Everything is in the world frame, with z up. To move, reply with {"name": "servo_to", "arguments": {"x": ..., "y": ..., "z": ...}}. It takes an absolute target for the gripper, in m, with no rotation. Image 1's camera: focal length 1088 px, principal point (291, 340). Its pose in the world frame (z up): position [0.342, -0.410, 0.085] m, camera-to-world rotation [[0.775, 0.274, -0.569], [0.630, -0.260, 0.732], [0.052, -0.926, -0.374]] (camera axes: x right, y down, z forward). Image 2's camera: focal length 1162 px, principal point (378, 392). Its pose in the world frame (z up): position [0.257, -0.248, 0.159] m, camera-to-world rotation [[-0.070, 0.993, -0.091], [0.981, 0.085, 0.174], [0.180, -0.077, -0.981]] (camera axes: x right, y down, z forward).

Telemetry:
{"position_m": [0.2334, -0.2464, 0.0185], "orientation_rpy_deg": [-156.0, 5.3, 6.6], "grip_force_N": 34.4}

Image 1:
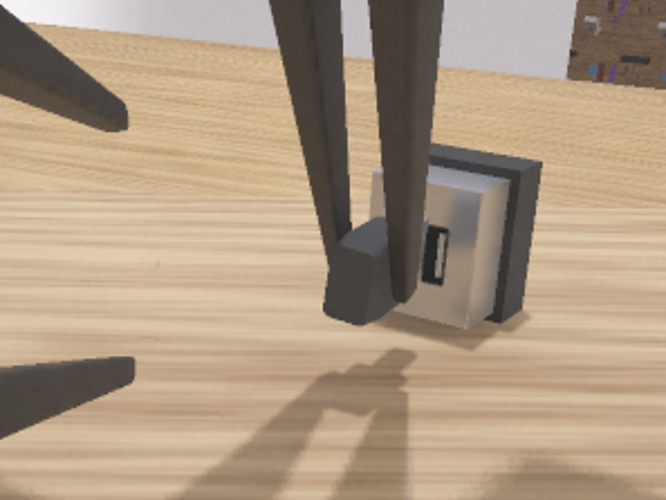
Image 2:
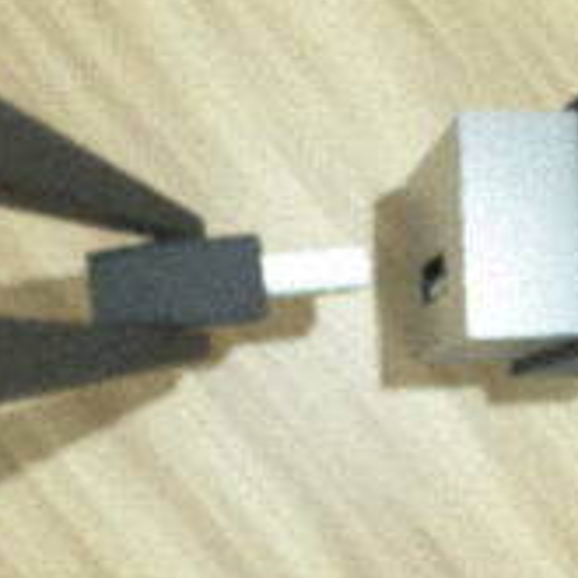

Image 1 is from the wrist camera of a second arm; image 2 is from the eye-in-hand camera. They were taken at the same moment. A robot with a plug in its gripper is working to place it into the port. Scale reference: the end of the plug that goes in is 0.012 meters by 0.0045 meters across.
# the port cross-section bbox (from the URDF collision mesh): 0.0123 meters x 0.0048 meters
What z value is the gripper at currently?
0.0185 m

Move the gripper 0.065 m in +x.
{"name": "servo_to", "arguments": {"x": 0.2984, "y": -0.2464, "z": 0.0185}}
